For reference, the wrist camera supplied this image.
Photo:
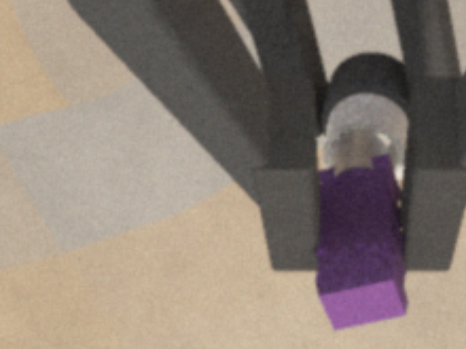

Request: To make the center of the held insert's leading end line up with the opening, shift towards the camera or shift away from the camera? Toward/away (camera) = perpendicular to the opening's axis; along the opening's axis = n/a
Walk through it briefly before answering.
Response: Tip at (359, 154), opening at (364, 158)
Gap along the axis ≈ 2.2 mm
Pushed straight in, it lands at (360, 147)
Its miss has a component of 9.6 px towards the camera
Scale that way ≈ 4.05 px/mm
Offset = 9.6 / 4.05 = 2.4 mm
Answer: Away
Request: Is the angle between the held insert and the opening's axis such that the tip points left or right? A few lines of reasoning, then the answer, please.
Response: Tip at (359, 154)
30 mm back along its center line: (361, 254)
If it were straight, that would be at (344, 254)
The difference has a component of 16.7 px right
At about 5.48 px/mm, that's 16.7 / 5.48 = 3.0 mm
Its tail end leans asin(3.0 / 30) = 6° that way, so its tip points left
Answer: Left
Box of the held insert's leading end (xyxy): [331, 130, 387, 177]
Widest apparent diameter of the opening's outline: 66 px
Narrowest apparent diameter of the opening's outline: 55 px
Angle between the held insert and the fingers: 67 degrees
